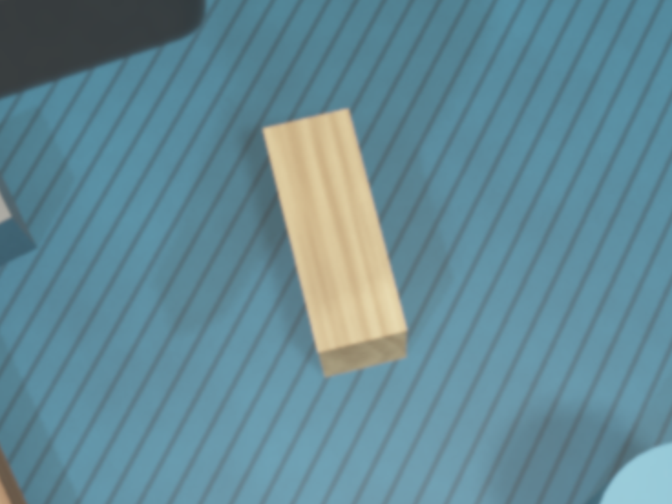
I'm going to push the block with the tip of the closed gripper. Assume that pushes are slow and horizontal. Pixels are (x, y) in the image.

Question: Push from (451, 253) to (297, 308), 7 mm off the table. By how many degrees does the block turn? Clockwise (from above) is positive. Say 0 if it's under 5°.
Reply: 46
